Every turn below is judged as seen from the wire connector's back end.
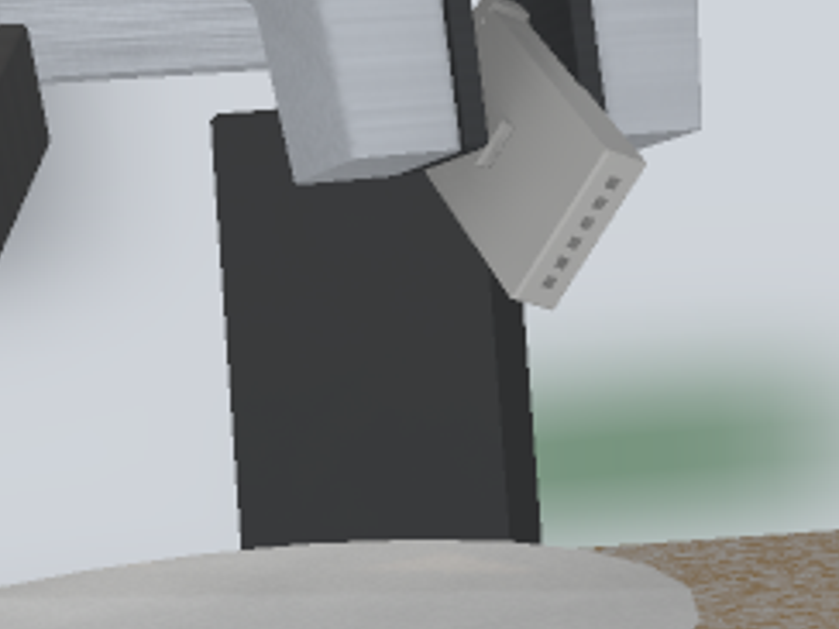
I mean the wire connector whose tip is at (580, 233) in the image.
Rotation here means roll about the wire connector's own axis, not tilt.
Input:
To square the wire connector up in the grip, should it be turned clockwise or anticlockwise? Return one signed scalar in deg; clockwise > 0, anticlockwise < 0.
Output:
23

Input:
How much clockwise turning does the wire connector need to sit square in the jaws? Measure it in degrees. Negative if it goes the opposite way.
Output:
23
